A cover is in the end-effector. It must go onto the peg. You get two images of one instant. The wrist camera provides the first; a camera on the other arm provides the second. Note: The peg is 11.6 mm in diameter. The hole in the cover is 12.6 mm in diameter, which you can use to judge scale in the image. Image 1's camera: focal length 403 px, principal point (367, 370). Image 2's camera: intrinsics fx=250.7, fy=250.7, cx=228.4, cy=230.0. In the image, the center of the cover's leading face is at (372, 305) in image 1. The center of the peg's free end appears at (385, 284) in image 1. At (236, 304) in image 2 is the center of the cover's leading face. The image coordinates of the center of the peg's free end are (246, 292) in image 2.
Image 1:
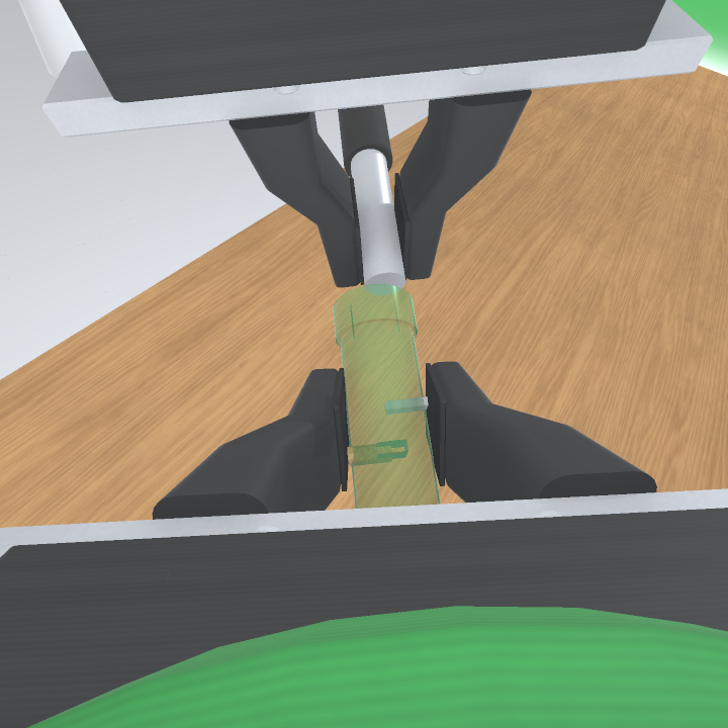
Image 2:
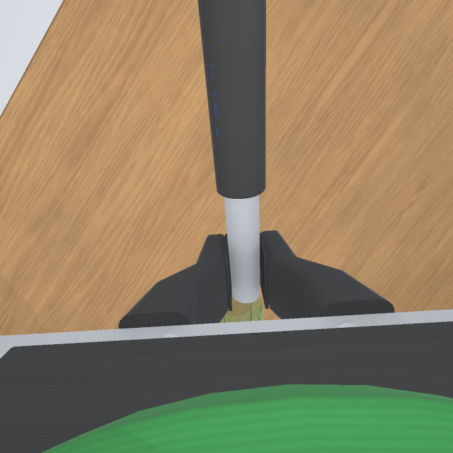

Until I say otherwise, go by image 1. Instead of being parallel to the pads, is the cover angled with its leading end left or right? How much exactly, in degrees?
Left, 3°
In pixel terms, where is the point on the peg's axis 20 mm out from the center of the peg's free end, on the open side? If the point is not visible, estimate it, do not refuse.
(394, 348)
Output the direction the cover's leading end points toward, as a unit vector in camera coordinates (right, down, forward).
[-0.10, -0.93, 0.35]
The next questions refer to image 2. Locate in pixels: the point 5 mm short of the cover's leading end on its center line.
(237, 312)
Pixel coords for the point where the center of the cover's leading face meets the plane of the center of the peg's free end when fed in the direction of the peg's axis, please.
(235, 293)
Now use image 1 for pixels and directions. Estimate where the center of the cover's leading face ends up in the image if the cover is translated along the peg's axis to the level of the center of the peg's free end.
(370, 285)
